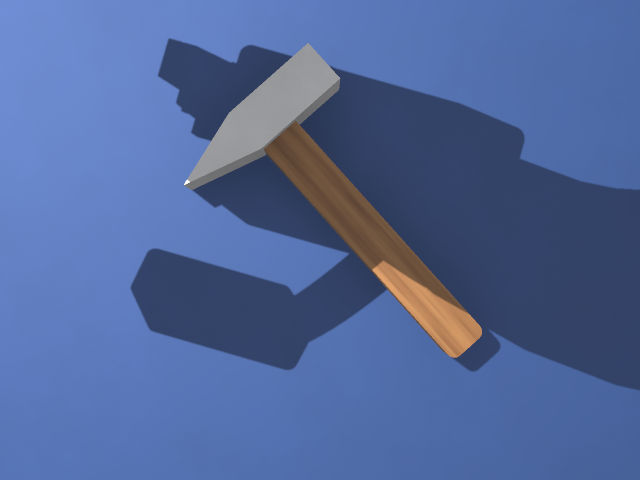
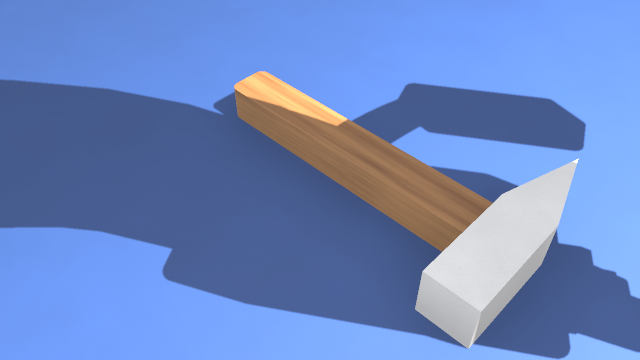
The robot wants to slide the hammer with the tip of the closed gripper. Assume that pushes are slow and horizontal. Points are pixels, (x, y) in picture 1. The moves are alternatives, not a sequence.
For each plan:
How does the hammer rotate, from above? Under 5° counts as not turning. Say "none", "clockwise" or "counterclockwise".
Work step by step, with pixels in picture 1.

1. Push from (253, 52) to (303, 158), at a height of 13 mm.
Center of mass: (279, 126)
Looking along the push, its line passes 5 mm left of the center of mass.
Pushing on the left turns it clockwise.
Answer: clockwise

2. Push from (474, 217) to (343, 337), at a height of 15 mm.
Center of mass: (279, 126)
Looking along the push, its line passes 119 mm left of the center of mass.
Pushing on the left turns it clockwise.
Answer: clockwise

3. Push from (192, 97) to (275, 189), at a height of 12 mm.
Center of mass: (279, 126)
Looking along the push, its line passes 27 mm right of the center of mass.
Pushing on the right turns it counterclockwise.
Answer: counterclockwise

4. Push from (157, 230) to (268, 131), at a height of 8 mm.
Center of mass: (279, 126)
Looking along the push, its line passes 3 mm left of the center of mass.
The fingertip meets that side 74° from head-on, so it slides along it, and the force ends up left of the center of mass.
That turns it clockwise.
Answer: clockwise

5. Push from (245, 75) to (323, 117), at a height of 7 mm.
Center of mass: (279, 126)
Looking along the push, its line passes 19 mm left of the center of mass.
Pushing on the left turns it clockwise.
Answer: clockwise

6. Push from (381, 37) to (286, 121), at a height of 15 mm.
Center of mass: (279, 126)
Looking along the push, its line passes 1 mm left of the center of mass.
That leaves almost no lever to turn it.
Answer: none

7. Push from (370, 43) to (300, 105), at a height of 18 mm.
Center of mass: (279, 126)
The line of the push goes through the center of mass.
That leaves almost no lever to turn it.
Answer: none

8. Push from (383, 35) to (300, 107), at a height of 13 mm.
Center of mass: (279, 126)
The line of the push goes through the center of mass.
That leaves almost no lever to turn it.
Answer: none
